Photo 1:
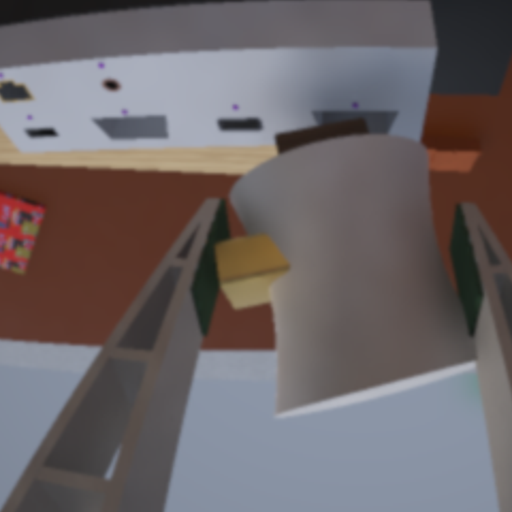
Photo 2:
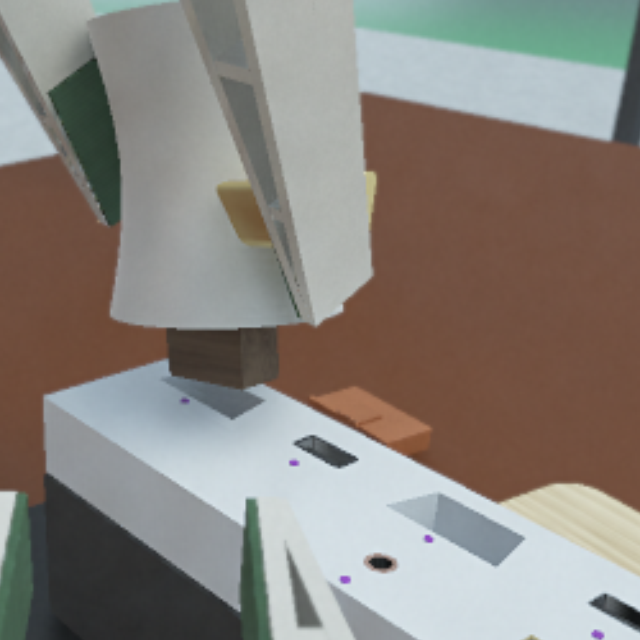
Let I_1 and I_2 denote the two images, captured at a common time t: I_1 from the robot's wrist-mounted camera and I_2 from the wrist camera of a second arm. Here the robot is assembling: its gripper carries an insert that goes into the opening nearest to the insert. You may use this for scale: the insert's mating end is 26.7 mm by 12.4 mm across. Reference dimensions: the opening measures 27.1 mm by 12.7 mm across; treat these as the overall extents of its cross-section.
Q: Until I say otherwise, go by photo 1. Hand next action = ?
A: Tilt the insert's back end 14 deg left and 4 deg to the near side, pivoting on its tip. Turn it 2 deg counterclockwise, as seen from its back end. Shift the insert 1.09 cm right and 0.59 cm to the far side. Then guide it straight in.
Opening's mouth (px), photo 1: [355, 123]
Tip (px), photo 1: [319, 135]
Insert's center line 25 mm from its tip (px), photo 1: [339, 211]
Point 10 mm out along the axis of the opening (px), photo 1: [355, 149]
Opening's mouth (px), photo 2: [215, 391]
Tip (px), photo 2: [226, 378]
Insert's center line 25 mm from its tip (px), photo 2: [220, 263]
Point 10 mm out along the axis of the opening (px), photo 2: [216, 352]
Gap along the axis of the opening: 0.92 cm
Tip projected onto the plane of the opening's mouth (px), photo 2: [225, 415]
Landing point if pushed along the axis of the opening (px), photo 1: [319, 111]
